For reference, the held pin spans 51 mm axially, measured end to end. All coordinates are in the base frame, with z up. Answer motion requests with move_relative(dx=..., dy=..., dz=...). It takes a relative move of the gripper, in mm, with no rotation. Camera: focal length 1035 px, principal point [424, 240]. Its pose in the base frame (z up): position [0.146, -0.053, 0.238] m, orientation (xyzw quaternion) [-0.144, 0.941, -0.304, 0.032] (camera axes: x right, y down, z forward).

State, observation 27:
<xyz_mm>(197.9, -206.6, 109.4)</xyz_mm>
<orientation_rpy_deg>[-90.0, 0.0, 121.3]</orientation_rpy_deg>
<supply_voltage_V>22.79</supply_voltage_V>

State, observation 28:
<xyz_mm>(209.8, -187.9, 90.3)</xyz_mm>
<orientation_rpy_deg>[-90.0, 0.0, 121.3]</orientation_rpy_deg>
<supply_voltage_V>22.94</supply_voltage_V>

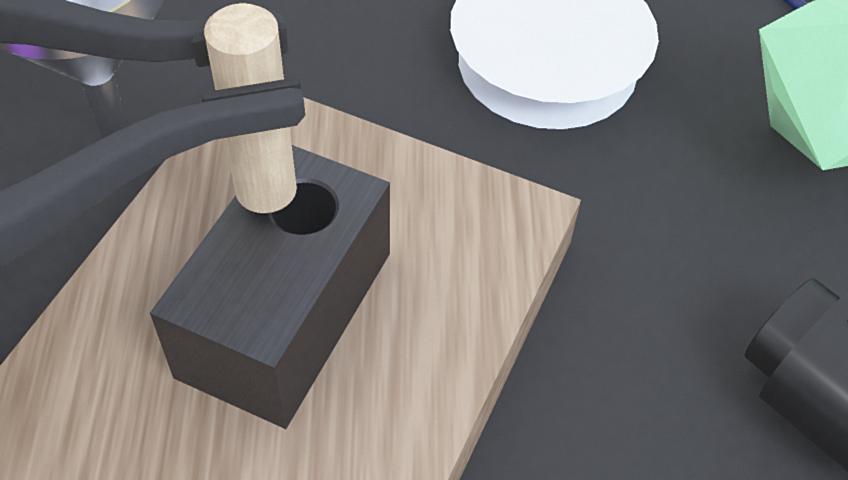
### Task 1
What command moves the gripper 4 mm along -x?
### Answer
move_relative(dx=-4.0, dy=0.0, dz=0.0)

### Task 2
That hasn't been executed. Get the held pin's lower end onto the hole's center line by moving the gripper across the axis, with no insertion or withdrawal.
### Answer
move_relative(dx=-8.5, dy=-0.6, dz=0.0)
